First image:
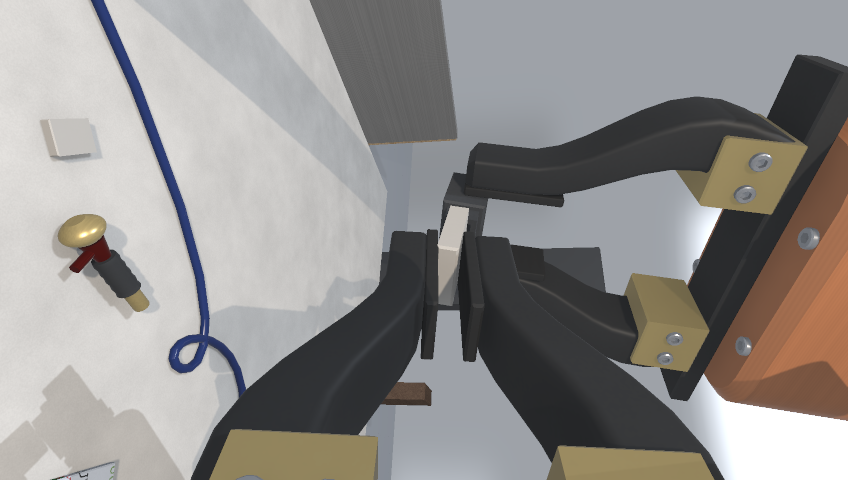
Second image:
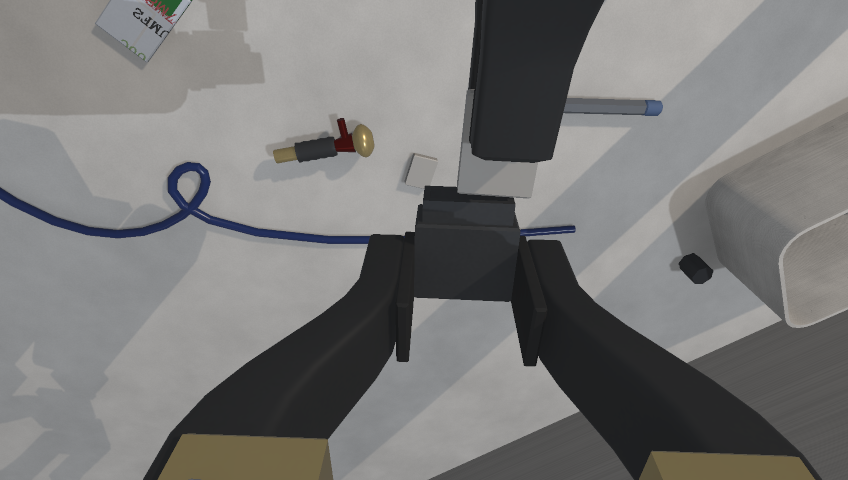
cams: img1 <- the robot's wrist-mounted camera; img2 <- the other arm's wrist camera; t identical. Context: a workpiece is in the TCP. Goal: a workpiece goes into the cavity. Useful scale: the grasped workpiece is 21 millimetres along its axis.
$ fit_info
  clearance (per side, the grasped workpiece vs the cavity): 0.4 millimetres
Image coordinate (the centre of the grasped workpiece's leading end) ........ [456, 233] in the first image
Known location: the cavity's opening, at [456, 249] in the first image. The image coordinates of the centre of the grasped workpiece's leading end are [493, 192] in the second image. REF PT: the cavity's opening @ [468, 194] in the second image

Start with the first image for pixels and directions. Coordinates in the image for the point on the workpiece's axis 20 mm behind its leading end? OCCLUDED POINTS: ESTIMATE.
[445, 276]

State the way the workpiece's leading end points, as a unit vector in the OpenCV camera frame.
[0.18, -0.49, 0.85]

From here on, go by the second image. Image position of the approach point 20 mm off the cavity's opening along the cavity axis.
[475, 98]

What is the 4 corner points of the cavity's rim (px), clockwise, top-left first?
[430, 188], [505, 191], [507, 201], [430, 198]

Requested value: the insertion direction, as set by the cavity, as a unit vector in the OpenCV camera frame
[-0.03, 0.88, 0.48]

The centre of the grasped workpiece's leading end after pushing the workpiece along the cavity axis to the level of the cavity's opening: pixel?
[492, 194]

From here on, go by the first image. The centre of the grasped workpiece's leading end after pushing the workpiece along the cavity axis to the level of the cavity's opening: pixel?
[457, 232]

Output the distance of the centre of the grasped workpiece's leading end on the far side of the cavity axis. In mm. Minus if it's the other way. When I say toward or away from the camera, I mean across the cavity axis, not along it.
-5.2

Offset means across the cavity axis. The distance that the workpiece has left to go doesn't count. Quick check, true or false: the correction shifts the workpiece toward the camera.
False

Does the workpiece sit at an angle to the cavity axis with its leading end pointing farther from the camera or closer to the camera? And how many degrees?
farther, 2°

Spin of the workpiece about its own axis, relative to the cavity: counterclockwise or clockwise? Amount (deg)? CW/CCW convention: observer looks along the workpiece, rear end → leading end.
counterclockwise, 1°
